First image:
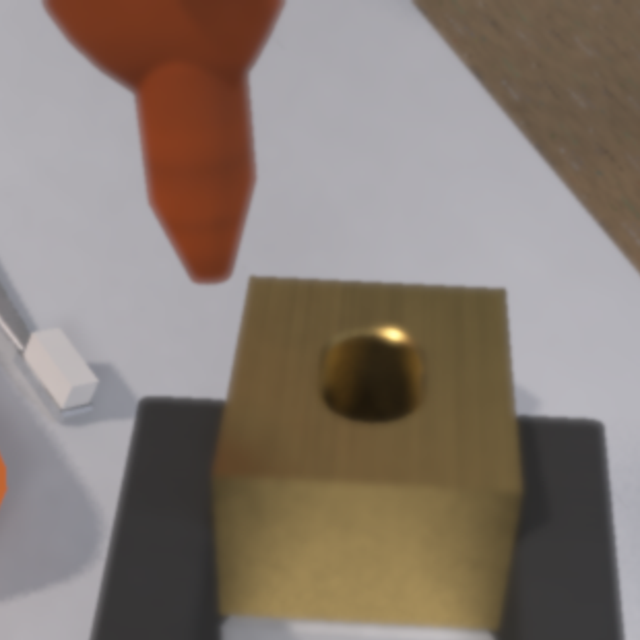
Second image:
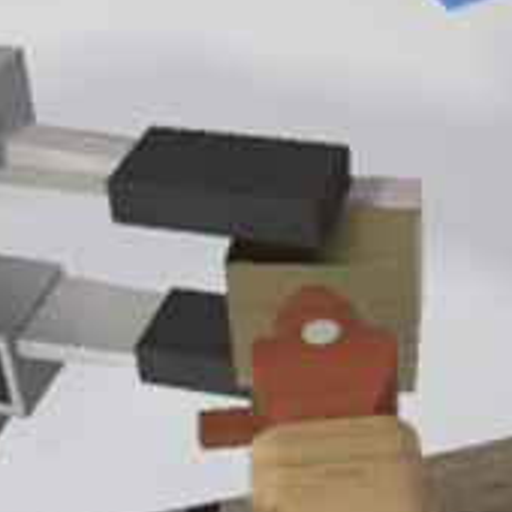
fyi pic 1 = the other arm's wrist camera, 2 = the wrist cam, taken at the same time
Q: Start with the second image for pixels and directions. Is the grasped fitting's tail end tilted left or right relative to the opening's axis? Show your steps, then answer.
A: Leading end at (312, 295)
30 mm back along its center line: (333, 444)
If it were straight, that would be at (279, 463)
The difference has a component of 49.7 px right
At about 9.5 px/mm, that's 49.7 / 9.5 = 5.2 mm
Its tail end leans asin(5.2 / 30) = 10° that way, so its leading end points left
=> Right
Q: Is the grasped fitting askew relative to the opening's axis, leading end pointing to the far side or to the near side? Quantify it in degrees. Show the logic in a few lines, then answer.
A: Leading end at (312, 295)
30 mm back along its center line: (333, 444)
If it were straight, that would be at (279, 463)
The difference has a component of 23.5 px to the near side
At about 6.73 px/mm, that's 23.5 / 6.73 = 3.5 mm
Its tail end leans asin(3.5 / 30) = 7° that way, so its leading end points to the far side
=> Far side, 7°
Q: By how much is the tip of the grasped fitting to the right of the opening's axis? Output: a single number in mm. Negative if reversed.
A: -2.0
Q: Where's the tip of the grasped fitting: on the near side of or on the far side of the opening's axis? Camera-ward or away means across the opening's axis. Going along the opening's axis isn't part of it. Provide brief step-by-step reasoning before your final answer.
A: The second image: leading end at (312, 295), opening at (321, 330)
The first image: leading end at (212, 272), opening at (372, 373)
Let g be the gap along the axis, d the offset away from the second image's camera, and s the offset to the right in the second image
s ≈ -2.0 mm
In the second image it looks -4.1 mm out along the axis: 0.63 g + 0.78 d + 0.01 s = -4.1
In the first image it looks 6.6 mm out along the axis: 0.8 g - 0.12 d + 0.59 s = 6.6
Solving: g = 8.0 mm, d = -11.7 mm
=> Near side
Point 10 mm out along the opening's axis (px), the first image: (378, 260)
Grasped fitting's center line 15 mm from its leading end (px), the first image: (190, 56)
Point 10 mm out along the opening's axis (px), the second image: (312, 378)
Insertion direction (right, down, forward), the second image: [0.07, -0.52, 0.85]
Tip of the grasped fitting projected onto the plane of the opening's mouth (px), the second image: (319, 258)
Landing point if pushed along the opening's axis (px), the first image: (217, 362)
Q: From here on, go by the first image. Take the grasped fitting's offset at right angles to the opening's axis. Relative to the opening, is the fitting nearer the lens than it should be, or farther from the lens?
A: Farther
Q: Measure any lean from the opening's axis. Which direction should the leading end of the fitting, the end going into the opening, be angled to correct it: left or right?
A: left
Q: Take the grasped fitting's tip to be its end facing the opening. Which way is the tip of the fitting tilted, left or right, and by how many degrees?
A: Right, 4 degrees
